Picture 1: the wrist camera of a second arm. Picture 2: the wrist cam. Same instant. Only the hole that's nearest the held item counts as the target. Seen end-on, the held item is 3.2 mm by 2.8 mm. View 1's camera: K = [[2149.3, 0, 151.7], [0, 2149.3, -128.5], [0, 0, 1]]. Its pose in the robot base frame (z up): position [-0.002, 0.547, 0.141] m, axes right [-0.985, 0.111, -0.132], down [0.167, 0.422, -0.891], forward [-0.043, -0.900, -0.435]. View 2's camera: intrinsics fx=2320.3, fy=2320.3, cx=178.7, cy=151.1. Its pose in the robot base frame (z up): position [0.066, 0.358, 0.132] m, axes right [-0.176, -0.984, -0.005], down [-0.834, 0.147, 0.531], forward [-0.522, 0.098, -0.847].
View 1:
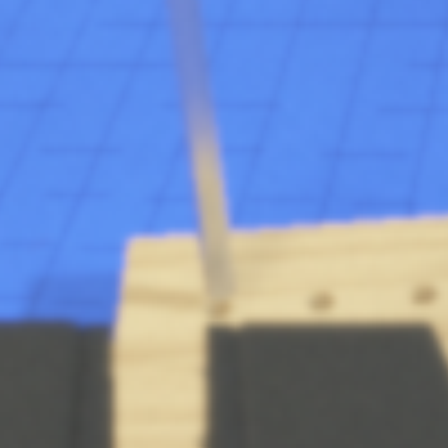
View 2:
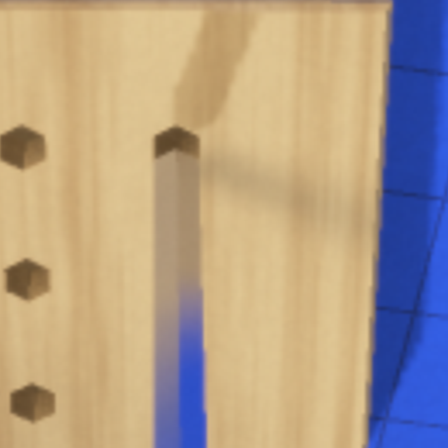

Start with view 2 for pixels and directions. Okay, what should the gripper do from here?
It's lined up and straight, so guide it straight in.
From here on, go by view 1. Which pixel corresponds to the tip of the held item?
(221, 293)
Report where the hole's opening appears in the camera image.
(218, 308)
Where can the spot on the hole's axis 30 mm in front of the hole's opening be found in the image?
(181, 52)
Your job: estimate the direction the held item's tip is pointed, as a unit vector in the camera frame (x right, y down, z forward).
[0.12, 0.90, 0.42]
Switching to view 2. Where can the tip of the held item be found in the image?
(176, 169)
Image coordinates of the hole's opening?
(176, 148)
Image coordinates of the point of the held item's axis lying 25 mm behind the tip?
(179, 424)
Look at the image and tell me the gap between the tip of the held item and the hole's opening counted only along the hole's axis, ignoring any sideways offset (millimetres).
2 mm
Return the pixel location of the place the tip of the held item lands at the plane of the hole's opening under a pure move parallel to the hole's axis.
(176, 154)
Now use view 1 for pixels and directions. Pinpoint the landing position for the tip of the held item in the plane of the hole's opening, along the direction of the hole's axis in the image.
(223, 307)
